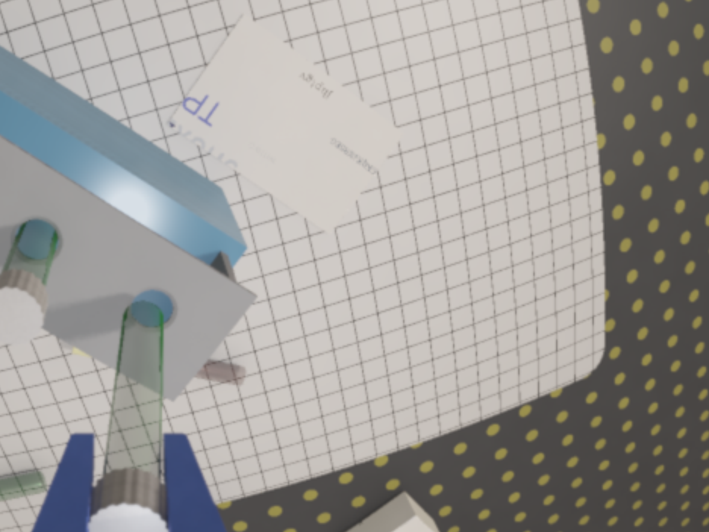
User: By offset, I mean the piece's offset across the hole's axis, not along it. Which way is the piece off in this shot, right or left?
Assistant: It's off to the left.
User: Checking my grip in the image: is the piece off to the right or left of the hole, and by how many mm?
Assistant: Left, 2.5 mm
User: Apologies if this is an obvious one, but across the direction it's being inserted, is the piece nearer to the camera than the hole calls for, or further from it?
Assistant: nearer
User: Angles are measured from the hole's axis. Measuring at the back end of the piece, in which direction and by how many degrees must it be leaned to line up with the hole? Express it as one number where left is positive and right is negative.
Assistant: -3°
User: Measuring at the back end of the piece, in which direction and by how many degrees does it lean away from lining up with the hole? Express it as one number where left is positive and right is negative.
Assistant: +3°
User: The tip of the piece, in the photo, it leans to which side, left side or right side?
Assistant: right
